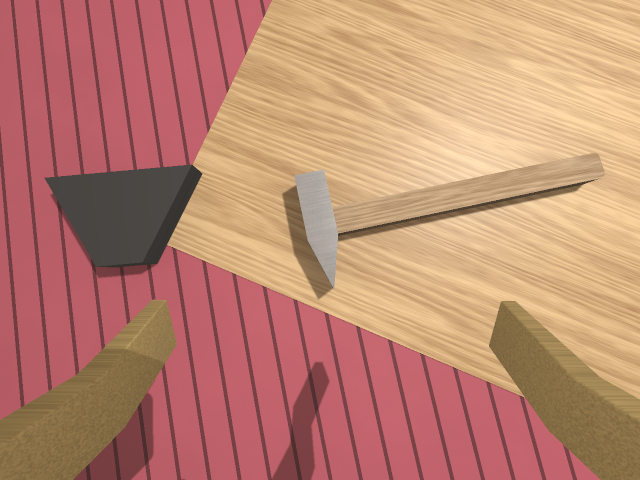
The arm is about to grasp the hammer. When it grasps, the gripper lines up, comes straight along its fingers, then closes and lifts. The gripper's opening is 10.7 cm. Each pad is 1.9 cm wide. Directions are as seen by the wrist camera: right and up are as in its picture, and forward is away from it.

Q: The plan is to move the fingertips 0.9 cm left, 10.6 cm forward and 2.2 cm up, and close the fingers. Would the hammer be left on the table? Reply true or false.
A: false

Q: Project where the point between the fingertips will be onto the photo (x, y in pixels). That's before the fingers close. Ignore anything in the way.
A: (312, 249)
